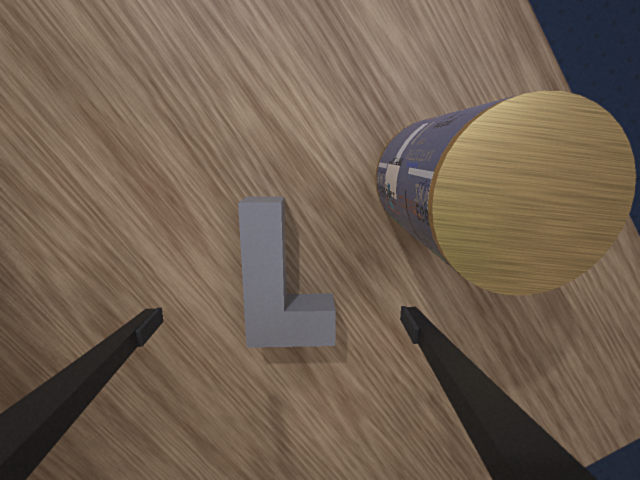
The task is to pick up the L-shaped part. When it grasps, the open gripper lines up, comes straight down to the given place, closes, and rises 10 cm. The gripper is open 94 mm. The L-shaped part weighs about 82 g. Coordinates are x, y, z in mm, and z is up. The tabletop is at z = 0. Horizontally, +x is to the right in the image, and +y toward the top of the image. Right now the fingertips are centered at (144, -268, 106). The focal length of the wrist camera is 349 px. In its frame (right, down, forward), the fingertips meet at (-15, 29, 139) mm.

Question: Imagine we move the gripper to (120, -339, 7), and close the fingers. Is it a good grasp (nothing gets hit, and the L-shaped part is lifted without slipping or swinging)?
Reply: No.

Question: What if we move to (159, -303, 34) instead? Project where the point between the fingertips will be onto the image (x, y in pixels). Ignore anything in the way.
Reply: (317, 312)

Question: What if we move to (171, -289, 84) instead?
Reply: (343, 331)

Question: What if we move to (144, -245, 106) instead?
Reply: (281, 258)

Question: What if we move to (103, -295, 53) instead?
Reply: (217, 315)
